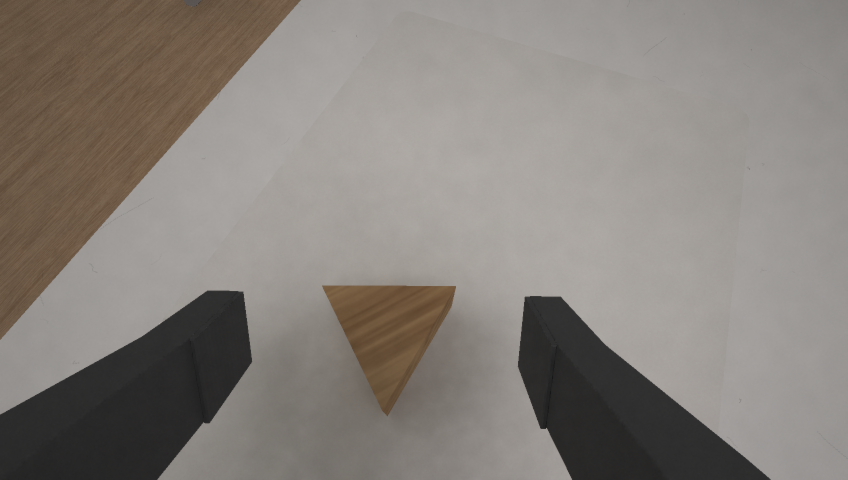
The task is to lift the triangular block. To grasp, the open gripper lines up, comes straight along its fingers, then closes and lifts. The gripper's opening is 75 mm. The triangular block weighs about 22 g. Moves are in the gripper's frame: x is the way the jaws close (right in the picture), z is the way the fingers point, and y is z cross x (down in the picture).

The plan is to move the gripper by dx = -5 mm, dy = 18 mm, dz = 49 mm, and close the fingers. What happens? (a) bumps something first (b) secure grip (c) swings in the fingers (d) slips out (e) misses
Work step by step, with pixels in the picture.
Open fingertips: (291, 304) and (477, 307)
Their height above the table: 27 mm
Way in: clear.
The fingers overlap it by 11 mm from their tips.
They meet a corner or a slope.
That's too steep for friction to hold.
Answer: d
